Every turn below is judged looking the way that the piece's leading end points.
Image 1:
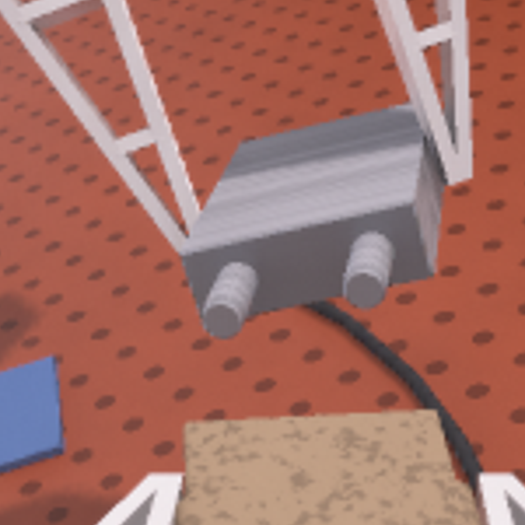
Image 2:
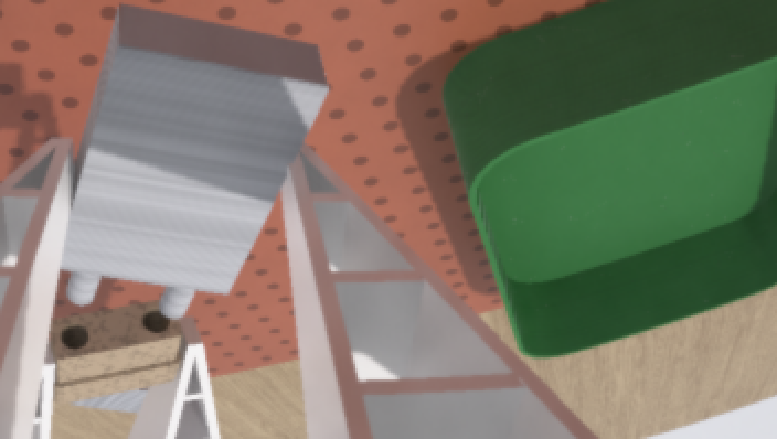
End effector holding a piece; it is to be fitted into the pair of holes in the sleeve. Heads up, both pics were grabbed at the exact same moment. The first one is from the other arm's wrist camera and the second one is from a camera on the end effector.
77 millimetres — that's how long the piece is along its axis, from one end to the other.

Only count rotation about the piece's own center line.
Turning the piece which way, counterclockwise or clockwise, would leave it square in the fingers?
clockwise
